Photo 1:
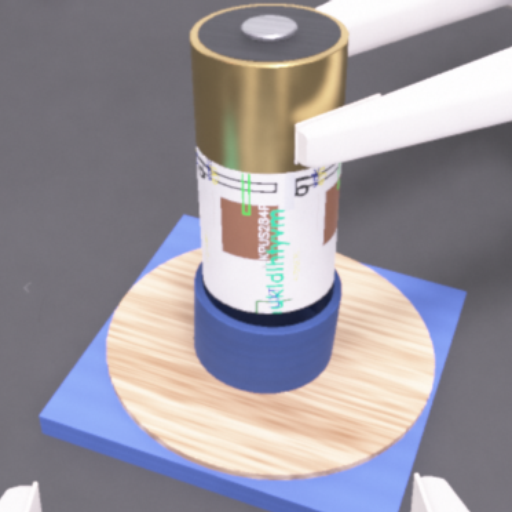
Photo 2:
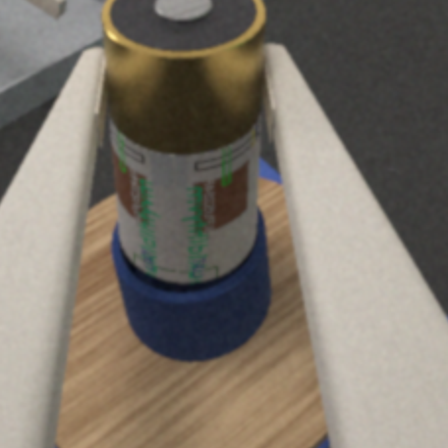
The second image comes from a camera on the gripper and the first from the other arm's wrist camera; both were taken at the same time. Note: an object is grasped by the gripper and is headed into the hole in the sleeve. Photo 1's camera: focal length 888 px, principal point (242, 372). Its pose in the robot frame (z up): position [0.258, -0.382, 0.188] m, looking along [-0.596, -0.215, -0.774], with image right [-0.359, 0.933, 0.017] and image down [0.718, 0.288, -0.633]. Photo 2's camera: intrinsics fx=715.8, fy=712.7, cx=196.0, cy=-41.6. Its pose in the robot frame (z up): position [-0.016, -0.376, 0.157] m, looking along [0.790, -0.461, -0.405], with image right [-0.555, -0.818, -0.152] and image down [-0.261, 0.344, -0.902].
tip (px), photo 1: (268, 273)
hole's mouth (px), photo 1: (268, 281)
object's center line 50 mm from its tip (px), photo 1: (269, 82)
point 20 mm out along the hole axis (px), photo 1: (273, 217)
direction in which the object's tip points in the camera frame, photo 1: [0.02, 0.74, 0.67]
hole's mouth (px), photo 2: (188, 232)
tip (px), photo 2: (187, 224)
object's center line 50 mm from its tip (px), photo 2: (184, 53)
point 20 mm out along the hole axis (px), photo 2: (178, 171)
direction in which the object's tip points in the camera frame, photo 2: [0.01, 0.89, 0.46]
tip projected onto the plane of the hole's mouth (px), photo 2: (189, 232)
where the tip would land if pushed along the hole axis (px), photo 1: (267, 281)

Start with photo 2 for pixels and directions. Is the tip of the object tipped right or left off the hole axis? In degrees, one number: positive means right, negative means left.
-6

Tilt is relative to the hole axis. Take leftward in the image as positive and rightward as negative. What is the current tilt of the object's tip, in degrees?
6°

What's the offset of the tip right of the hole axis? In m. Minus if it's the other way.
0.000

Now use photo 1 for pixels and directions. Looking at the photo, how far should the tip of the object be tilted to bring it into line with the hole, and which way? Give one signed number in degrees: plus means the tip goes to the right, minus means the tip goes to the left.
-4°

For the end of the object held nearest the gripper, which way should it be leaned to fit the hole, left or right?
right
